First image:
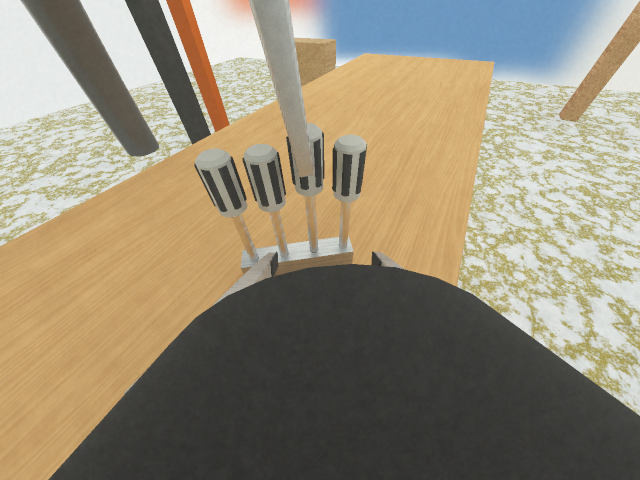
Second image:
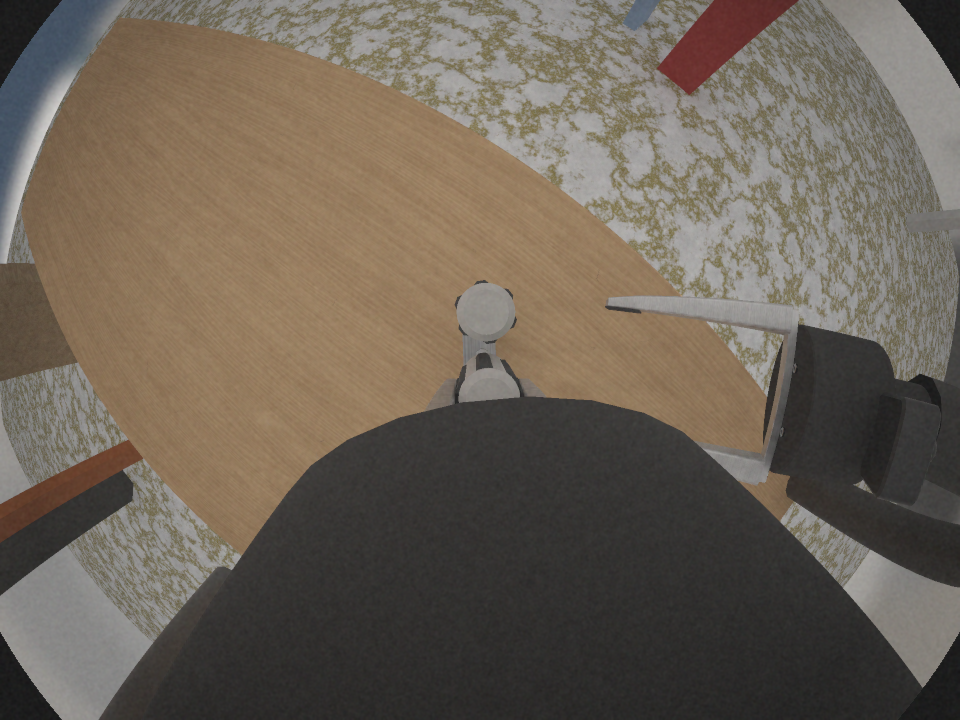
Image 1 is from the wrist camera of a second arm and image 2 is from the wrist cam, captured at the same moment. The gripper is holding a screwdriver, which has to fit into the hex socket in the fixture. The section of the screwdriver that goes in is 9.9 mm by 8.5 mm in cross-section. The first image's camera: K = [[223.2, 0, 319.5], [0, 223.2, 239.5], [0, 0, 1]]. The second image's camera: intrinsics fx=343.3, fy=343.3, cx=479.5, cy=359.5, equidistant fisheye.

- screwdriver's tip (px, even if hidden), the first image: [314, 249]
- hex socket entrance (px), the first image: [314, 249]
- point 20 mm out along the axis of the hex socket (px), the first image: [313, 238]
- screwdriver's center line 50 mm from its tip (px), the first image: [311, 218]
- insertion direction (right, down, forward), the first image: [0.03, 0.66, 0.75]
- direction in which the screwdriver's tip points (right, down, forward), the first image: [0.03, 0.66, 0.75]
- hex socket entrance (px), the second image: [482, 354]
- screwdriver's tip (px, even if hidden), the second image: [482, 354]
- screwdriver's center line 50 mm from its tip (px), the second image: [483, 364]
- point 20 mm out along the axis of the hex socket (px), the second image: [482, 358]
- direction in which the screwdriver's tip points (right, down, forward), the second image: [-0.02, -0.15, 0.99]
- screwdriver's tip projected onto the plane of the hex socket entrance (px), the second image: [482, 354]
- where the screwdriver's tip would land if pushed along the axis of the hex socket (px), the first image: [314, 249]
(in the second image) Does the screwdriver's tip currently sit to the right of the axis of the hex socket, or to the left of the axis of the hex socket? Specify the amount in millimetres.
0.0 mm
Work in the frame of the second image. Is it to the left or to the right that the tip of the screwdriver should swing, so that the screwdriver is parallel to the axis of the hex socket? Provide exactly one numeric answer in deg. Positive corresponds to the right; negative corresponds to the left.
0
